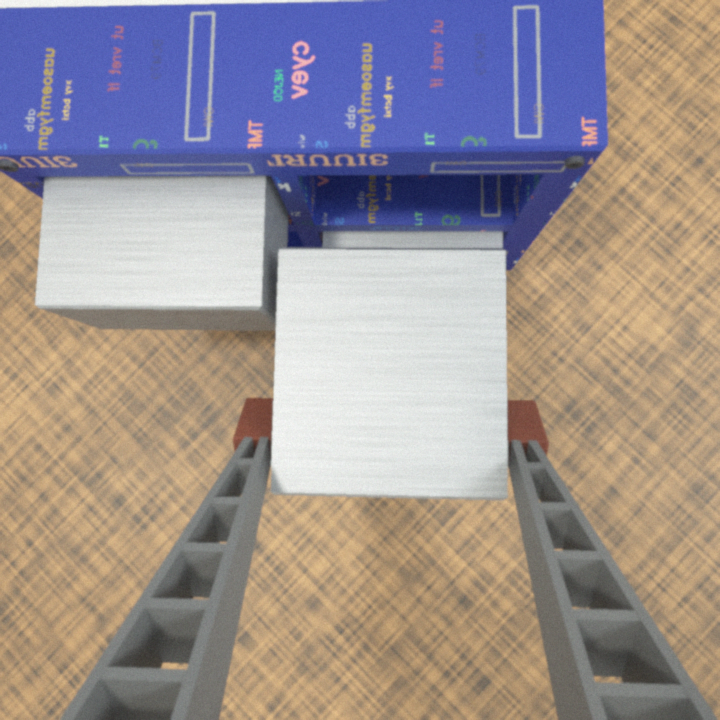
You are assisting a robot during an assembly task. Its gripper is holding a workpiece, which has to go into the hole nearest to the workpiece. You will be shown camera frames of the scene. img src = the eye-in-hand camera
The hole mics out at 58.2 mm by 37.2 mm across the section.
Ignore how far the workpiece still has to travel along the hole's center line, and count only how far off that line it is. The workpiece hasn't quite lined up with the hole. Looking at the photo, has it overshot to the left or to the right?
It has overshot to the left.
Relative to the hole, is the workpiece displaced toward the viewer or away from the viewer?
Away from the viewer
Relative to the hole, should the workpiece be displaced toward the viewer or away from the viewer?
Toward the viewer
